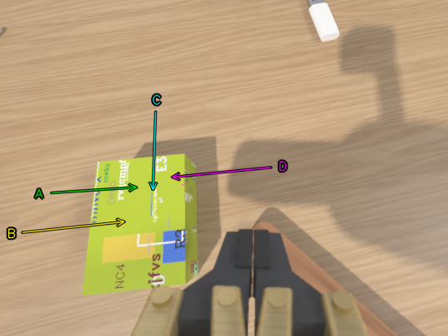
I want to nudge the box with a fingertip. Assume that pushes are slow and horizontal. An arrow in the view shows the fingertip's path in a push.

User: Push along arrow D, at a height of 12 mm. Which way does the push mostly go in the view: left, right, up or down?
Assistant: left

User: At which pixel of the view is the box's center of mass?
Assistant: (148, 219)

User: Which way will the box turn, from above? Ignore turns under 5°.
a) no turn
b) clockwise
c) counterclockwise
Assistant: c
